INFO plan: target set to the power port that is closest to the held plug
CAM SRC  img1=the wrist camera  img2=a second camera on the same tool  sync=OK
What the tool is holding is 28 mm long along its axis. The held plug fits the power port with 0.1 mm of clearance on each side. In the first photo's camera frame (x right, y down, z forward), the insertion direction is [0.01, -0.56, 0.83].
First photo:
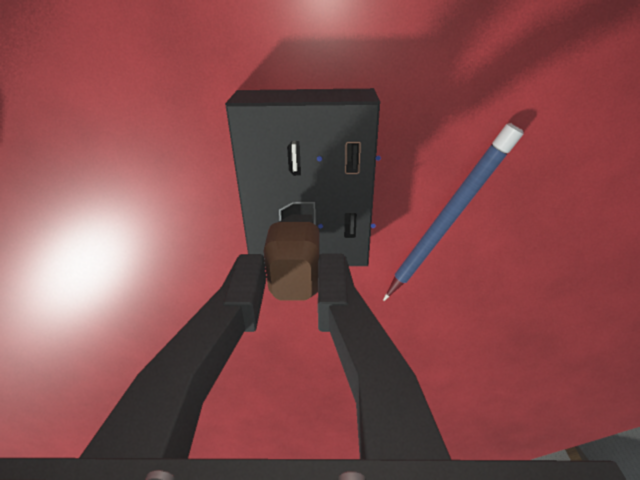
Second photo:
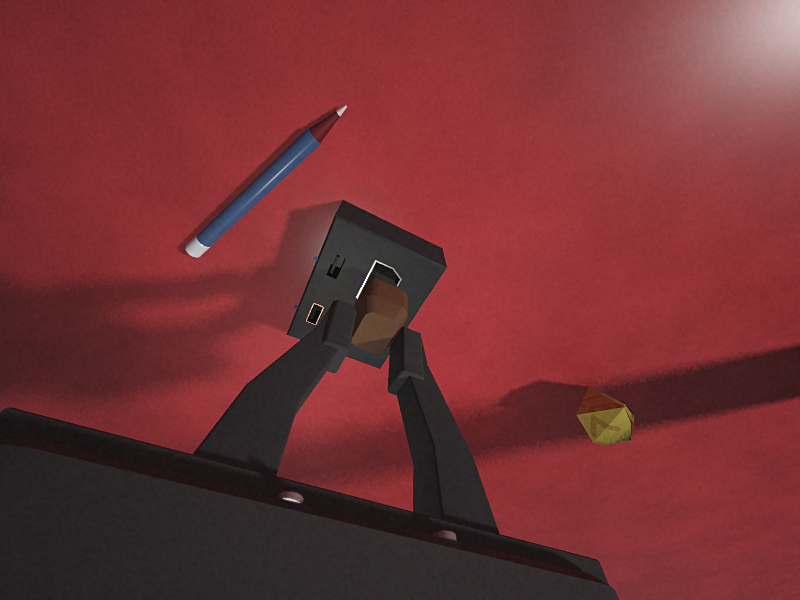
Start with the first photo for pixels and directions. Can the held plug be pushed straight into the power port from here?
Yes. It's lined up and straight, so guide it straight in.
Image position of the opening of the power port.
(297, 226)
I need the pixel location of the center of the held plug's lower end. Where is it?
(296, 237)
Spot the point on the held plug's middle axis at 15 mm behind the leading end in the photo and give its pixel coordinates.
(293, 258)
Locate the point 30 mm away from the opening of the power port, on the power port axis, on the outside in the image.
(293, 268)
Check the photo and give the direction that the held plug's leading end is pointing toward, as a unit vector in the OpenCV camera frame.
[0.01, -0.56, 0.83]
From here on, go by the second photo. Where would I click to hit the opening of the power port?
(380, 285)
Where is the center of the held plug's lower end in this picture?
(379, 296)
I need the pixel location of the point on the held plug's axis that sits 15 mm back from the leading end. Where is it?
(376, 314)
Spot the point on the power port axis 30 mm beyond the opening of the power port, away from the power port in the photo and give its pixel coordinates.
(375, 322)
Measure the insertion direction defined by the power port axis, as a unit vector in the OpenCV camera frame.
[0.01, -0.56, 0.83]
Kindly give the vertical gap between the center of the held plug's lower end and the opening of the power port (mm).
9
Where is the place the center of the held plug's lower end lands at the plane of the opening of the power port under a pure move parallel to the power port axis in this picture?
(380, 286)
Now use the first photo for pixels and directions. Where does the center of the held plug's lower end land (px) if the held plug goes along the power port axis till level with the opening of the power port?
(297, 226)
